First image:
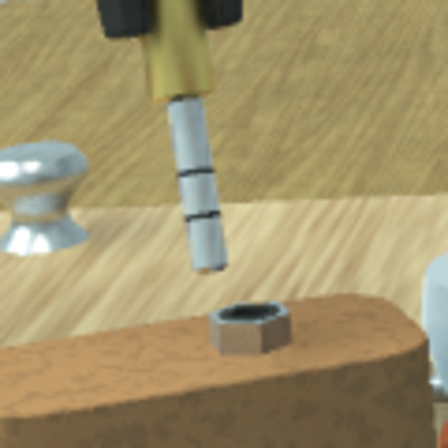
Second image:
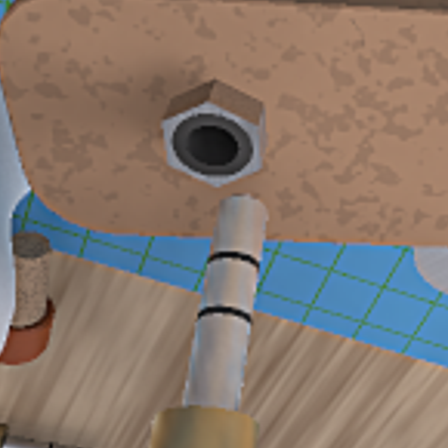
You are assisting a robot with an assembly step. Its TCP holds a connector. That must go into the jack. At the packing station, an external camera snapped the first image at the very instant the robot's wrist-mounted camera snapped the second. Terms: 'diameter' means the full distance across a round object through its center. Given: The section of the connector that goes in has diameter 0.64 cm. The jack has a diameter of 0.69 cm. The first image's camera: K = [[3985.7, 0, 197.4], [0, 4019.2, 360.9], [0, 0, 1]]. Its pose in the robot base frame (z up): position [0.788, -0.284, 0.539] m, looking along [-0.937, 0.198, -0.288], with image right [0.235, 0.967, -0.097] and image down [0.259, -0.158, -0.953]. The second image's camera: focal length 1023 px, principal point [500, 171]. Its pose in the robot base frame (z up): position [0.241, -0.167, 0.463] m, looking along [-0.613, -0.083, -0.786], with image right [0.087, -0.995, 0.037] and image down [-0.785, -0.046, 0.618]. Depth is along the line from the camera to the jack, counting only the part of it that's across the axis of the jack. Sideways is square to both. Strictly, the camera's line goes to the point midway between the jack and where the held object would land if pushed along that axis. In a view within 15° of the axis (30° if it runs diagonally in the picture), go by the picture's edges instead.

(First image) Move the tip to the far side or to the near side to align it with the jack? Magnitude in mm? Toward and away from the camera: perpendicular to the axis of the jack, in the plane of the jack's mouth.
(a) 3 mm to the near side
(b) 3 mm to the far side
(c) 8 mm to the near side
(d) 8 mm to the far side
a
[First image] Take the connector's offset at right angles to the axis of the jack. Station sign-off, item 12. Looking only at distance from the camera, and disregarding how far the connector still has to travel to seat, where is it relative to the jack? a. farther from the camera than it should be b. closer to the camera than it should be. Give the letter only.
a
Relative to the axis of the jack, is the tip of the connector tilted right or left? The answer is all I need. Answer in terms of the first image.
right
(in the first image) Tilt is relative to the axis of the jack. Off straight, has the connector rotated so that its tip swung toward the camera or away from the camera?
Toward the camera
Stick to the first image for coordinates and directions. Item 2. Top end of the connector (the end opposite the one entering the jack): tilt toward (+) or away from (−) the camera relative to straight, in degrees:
-18°
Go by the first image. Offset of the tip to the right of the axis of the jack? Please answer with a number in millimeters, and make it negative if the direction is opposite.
-6
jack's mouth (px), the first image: [249, 312]
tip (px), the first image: [211, 272]
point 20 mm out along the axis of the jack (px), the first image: [237, 197]
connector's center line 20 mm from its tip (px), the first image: [192, 155]
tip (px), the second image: [243, 203]
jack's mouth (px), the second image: [212, 146]
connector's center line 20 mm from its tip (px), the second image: [220, 343]
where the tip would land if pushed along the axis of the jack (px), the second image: [251, 171]
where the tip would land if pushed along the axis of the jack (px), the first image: [215, 311]
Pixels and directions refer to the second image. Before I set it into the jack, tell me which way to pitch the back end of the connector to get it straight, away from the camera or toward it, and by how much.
Toward the camera by 18°
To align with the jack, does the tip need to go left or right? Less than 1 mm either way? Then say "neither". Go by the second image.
left
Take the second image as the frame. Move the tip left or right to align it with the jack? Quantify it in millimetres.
6 mm left
